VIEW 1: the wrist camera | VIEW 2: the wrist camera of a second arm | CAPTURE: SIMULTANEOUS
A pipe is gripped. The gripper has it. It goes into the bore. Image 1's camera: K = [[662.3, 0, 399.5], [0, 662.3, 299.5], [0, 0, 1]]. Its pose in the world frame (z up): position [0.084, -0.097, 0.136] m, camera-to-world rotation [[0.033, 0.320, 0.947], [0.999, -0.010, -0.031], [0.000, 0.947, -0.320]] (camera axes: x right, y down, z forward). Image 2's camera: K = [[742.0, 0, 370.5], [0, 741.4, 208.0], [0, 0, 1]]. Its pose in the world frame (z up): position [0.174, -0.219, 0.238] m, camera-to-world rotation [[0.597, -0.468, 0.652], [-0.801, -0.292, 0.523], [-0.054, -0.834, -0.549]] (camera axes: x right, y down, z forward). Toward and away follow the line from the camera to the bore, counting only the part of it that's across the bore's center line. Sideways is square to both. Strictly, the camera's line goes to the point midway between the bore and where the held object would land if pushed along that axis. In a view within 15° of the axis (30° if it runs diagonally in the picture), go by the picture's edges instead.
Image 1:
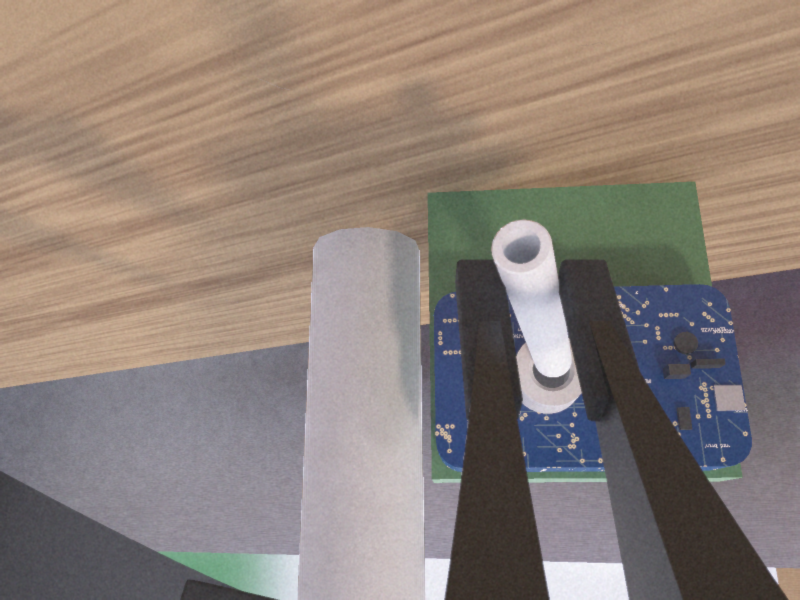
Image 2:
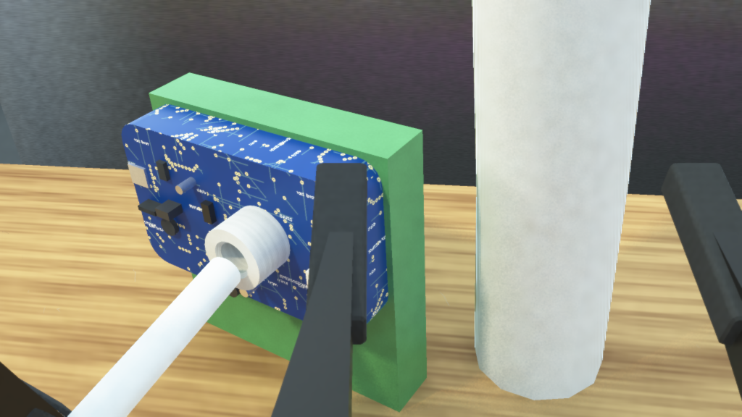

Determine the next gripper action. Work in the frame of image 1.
Swing the pipe's rear end 11 degrees right, pivoting on its tip. Shift the pipe 2 mm down in the image. Then push it straight in.
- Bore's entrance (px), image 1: (551, 368)
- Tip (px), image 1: (552, 359)
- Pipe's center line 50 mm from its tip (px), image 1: (539, 313)
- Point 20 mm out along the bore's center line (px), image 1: (560, 354)
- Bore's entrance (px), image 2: (231, 260)
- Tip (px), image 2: (225, 271)
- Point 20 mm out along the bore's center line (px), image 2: (189, 293)
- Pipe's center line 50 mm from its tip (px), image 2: (133, 375)
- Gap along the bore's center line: 4 mm
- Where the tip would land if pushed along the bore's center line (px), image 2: (232, 265)
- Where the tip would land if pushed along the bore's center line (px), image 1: (551, 361)
